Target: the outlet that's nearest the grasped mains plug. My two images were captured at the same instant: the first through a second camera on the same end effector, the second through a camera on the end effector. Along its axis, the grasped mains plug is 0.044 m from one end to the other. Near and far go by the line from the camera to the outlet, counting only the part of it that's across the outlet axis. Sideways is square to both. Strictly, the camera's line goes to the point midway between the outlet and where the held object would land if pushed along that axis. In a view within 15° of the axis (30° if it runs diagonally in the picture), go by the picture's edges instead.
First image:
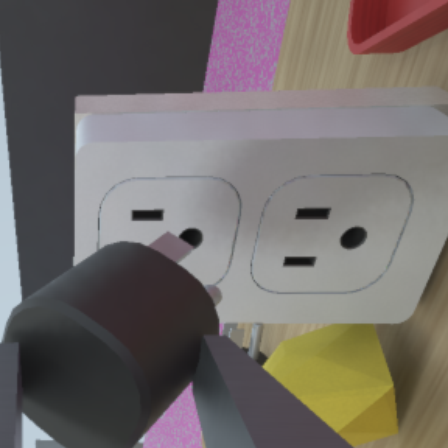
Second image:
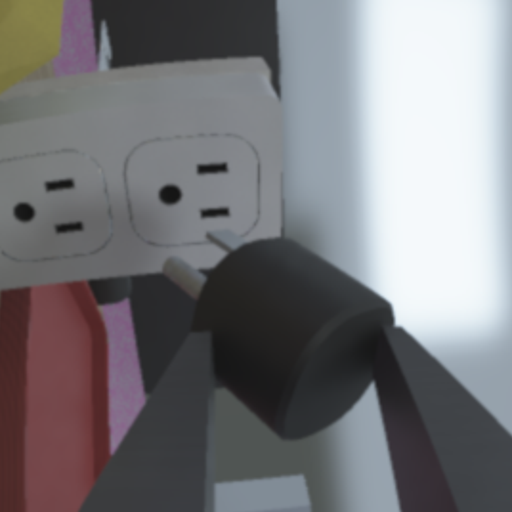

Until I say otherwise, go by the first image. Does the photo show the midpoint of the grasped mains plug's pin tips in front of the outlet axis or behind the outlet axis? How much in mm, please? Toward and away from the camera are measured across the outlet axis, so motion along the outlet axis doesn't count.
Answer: 3.1 mm in front
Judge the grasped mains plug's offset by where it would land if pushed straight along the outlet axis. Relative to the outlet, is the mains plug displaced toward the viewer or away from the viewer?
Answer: Toward the viewer
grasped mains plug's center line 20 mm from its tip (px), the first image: (139, 320)
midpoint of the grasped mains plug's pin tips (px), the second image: (192, 261)
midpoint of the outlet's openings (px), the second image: (193, 192)
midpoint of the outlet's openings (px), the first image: (166, 239)
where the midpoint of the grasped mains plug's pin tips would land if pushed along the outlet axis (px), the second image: (188, 206)
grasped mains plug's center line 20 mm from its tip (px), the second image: (252, 305)
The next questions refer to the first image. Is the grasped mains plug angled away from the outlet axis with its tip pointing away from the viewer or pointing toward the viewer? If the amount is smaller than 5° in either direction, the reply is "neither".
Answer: away
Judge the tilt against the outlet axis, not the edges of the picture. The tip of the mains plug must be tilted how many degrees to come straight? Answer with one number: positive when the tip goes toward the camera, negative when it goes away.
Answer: +14°
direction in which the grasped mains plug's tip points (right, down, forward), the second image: [-0.62, -0.55, 0.56]
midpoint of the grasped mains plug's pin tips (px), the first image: (188, 278)
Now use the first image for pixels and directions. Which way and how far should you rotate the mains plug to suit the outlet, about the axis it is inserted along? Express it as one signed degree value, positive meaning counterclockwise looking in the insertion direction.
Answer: +18°
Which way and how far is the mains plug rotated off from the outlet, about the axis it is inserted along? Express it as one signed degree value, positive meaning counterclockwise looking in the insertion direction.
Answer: -18°
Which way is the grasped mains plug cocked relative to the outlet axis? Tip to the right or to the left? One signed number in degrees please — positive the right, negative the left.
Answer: 31
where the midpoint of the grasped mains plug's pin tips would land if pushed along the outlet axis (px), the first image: (174, 225)
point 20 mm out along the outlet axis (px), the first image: (175, 280)
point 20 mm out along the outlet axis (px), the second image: (196, 233)
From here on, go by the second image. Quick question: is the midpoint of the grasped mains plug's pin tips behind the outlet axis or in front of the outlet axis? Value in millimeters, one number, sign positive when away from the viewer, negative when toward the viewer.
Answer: 3.7
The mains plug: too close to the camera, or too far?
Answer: Too far
